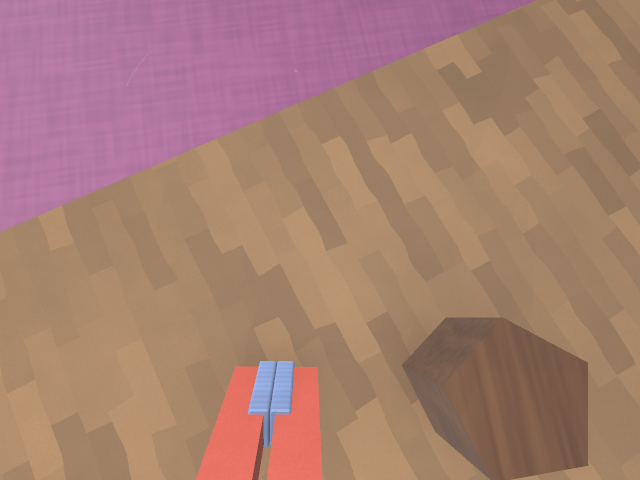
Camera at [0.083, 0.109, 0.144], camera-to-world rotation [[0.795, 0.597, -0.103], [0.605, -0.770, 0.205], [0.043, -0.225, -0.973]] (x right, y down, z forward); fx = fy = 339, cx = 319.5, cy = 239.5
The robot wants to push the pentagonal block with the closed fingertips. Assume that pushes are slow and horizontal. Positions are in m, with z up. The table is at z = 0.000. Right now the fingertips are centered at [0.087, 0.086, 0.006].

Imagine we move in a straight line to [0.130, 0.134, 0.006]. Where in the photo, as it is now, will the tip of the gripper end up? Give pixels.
[439, 340]

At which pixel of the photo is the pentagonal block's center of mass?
[484, 385]

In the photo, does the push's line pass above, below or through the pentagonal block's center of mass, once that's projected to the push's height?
Above it

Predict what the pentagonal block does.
It slides, and turns clockwise by about 25° (seen from above).
